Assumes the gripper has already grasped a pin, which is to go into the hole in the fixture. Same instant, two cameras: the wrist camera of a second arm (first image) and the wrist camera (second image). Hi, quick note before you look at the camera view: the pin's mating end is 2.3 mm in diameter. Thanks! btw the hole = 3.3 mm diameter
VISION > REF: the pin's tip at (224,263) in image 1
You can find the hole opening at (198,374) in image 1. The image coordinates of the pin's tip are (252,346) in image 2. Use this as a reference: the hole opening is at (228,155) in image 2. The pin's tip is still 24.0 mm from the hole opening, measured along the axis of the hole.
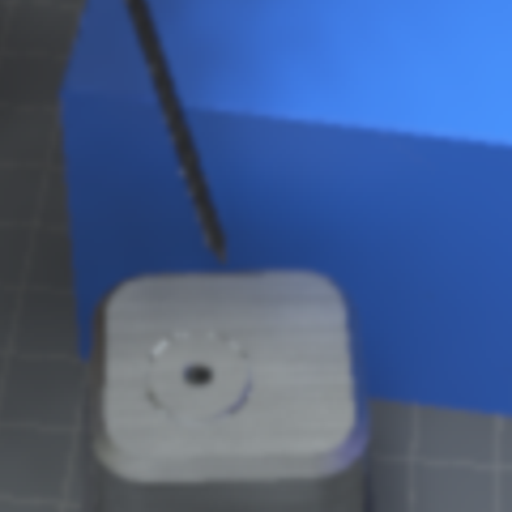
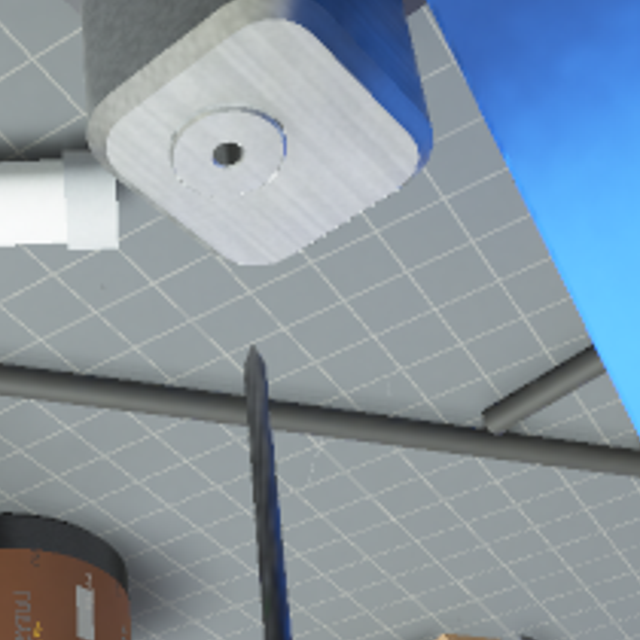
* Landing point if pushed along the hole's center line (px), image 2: (232,179)
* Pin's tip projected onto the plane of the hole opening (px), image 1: (224,386)
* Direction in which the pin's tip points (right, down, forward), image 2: [-0.01, -0.71, 0.70]
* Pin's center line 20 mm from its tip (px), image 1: (181,136)
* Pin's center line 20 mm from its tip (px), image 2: (263,472)
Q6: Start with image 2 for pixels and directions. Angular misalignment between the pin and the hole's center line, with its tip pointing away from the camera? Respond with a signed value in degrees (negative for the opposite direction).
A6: 15
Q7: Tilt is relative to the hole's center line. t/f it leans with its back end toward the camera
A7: true
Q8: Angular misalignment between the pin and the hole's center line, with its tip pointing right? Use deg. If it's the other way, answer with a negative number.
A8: 1
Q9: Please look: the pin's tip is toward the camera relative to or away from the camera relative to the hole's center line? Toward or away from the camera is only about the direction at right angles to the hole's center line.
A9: Away
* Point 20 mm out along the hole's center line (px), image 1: (197,272)
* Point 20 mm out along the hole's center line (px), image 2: (245,293)
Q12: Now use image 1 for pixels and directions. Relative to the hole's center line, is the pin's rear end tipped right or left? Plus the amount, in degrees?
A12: 13° left
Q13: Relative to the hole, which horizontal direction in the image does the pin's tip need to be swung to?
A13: Left
